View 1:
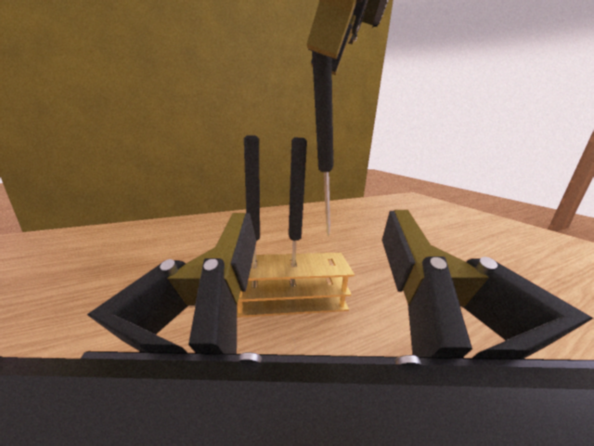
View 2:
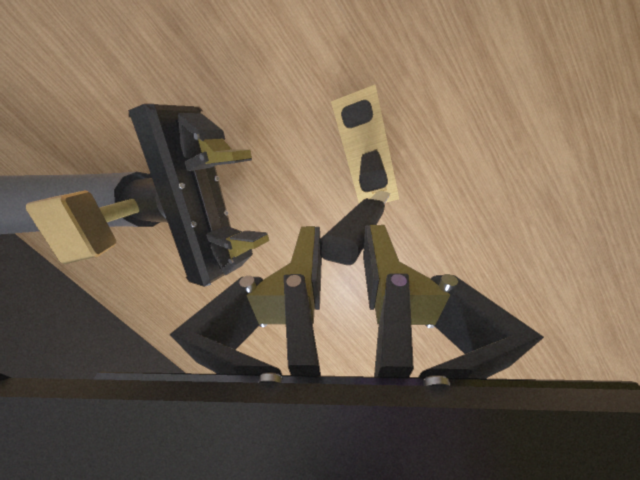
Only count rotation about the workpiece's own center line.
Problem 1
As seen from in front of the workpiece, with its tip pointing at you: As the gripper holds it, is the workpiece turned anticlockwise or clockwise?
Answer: Anticlockwise
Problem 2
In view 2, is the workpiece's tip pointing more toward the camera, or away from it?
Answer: Away
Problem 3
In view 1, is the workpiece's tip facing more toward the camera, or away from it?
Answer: Away
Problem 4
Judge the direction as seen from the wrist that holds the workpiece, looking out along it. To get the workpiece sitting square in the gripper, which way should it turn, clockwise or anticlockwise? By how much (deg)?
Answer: Anticlockwise, 7°
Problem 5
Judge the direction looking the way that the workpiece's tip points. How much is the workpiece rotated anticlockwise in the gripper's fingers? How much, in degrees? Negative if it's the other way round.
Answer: -7
